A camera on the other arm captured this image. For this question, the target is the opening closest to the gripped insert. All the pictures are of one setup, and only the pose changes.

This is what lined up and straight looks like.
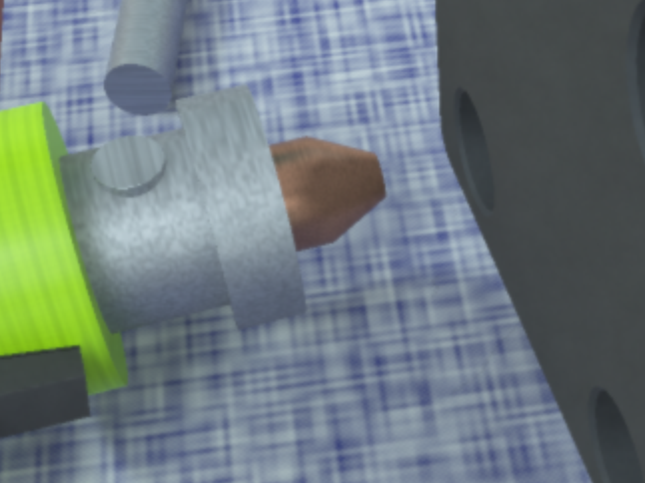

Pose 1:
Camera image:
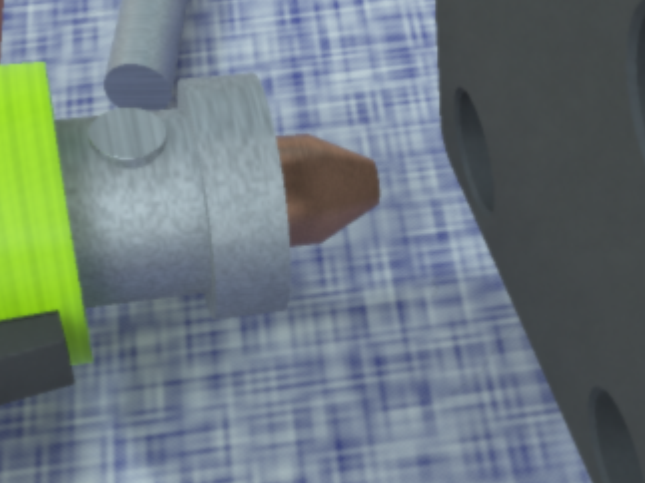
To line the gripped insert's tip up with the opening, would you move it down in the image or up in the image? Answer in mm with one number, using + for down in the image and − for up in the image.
-1.1

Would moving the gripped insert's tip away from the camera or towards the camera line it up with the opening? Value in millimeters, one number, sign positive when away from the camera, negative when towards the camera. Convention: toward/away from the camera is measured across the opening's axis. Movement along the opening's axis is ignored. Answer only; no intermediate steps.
1.8

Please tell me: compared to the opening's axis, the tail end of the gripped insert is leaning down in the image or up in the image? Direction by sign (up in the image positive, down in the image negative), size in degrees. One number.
7

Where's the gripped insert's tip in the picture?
(374, 182)

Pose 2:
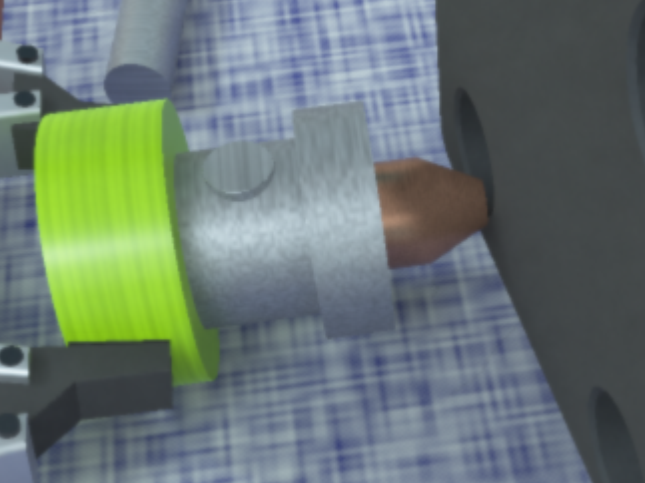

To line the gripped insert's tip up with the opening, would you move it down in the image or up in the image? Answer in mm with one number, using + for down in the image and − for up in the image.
-10.4

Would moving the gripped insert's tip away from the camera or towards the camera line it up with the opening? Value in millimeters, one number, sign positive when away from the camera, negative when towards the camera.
2.9

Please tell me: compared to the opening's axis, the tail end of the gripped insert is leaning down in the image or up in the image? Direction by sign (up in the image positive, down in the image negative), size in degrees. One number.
6

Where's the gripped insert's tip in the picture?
(484, 202)

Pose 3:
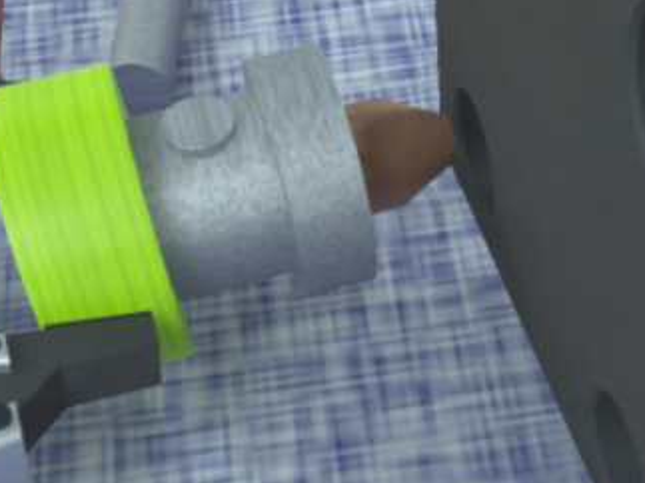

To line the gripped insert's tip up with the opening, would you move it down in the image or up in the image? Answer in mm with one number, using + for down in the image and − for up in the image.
4.1

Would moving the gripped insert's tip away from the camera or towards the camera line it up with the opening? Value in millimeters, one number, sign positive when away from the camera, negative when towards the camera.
8.3

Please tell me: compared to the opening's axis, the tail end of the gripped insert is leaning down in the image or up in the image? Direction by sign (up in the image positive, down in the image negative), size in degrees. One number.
-1

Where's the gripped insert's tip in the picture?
(449, 137)

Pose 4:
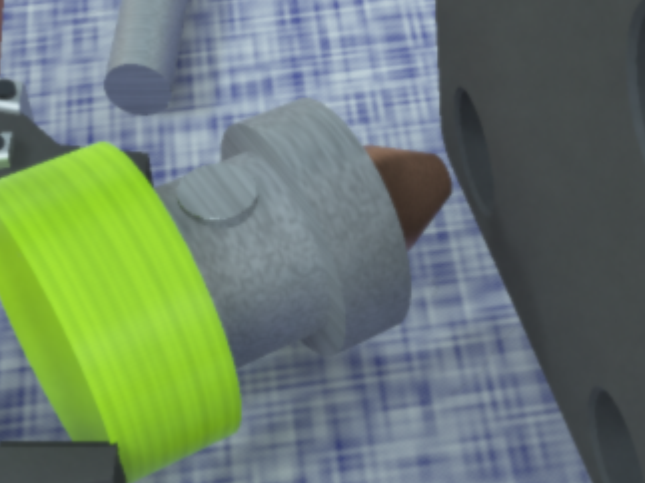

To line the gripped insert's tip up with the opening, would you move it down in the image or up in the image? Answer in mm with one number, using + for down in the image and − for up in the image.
-2.9

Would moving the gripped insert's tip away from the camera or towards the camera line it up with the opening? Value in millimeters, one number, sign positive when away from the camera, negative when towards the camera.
10.1

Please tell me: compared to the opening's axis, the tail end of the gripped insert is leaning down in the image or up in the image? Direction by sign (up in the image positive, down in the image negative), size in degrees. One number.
-8

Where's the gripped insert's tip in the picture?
(439, 175)

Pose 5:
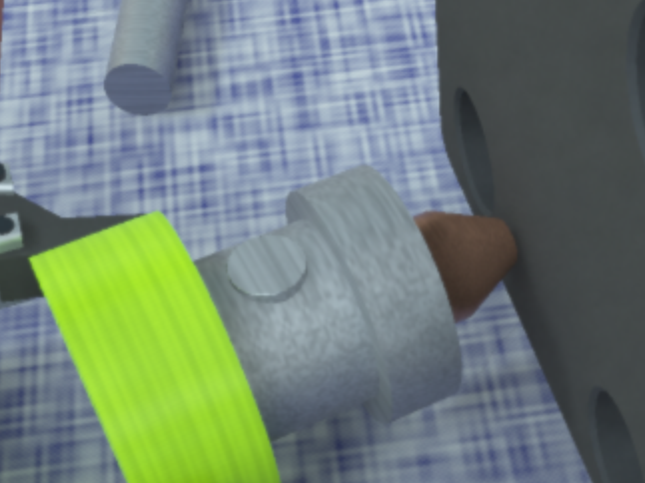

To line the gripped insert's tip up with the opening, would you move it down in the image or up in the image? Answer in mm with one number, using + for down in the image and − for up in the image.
-18.6

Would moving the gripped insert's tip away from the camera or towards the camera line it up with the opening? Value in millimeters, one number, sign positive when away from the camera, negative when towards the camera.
19.8

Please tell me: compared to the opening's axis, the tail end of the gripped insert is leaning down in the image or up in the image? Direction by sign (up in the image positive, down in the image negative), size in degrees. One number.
-7

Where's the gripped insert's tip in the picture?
(505, 241)

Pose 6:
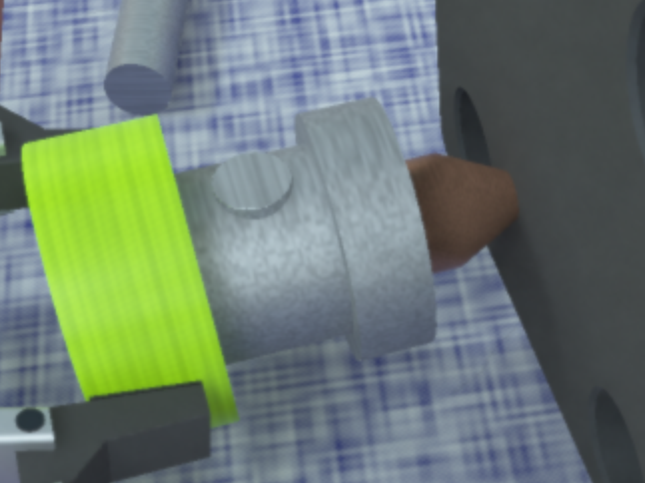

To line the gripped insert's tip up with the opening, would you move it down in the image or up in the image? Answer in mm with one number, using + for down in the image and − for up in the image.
-9.8

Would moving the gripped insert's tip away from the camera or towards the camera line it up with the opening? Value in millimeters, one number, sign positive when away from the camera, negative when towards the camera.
24.2

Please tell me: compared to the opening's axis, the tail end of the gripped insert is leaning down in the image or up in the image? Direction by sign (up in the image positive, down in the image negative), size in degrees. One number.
0

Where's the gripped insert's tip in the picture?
(510, 195)
